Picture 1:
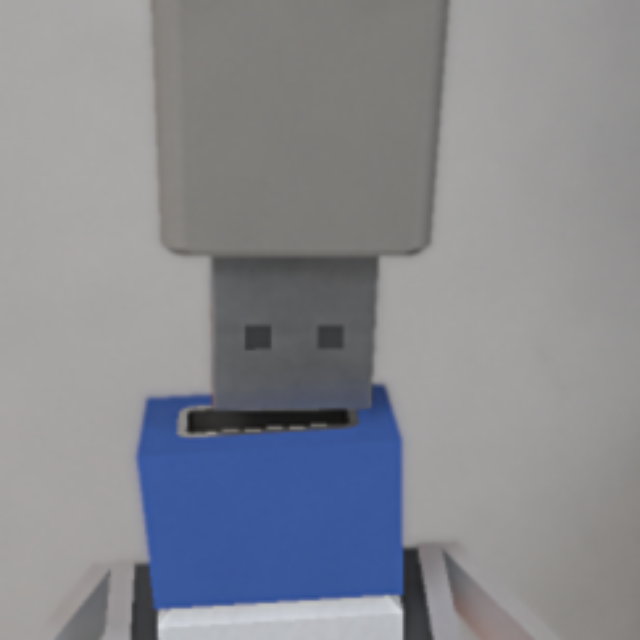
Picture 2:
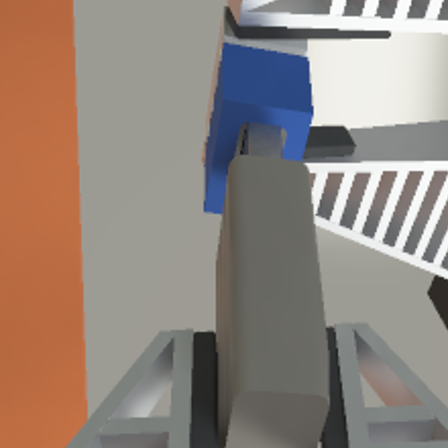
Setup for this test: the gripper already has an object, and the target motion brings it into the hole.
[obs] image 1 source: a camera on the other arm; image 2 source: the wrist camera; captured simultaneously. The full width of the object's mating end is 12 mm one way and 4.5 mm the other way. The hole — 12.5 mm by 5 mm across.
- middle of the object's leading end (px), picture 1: x=290, y=400
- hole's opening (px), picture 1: x=267, y=417
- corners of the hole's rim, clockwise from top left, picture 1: x=187, y=410, x=345, y=401, x=351, y=425, x=185, y=435
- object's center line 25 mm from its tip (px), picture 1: x=296, y=38
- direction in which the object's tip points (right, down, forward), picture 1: [-0.02, 0.85, 0.52]
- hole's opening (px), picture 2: x=256, y=165
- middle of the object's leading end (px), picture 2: x=258, y=160
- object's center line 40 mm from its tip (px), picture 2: x=268, y=380
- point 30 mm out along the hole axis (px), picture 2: x=260, y=328
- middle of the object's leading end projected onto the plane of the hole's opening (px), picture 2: x=258, y=154
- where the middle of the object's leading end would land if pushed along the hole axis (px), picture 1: x=291, y=416
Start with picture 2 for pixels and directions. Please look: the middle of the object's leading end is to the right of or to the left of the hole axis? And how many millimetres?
right, 0.3 mm
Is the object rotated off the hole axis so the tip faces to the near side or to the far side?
far side
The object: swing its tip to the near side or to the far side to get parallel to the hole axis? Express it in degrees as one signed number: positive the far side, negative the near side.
-4
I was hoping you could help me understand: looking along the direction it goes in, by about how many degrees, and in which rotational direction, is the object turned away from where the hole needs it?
2° counterclockwise
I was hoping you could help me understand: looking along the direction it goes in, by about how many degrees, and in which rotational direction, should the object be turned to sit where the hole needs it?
2° clockwise
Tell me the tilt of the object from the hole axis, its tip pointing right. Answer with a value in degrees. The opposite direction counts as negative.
0
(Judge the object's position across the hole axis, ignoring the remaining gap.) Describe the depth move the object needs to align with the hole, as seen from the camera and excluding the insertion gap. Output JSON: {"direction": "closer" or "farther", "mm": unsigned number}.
{"direction": "farther", "mm": 1.8}
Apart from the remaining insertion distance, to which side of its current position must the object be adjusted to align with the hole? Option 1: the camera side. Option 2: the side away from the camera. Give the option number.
2
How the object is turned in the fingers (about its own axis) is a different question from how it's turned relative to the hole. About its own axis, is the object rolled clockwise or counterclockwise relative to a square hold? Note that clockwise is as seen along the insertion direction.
clockwise
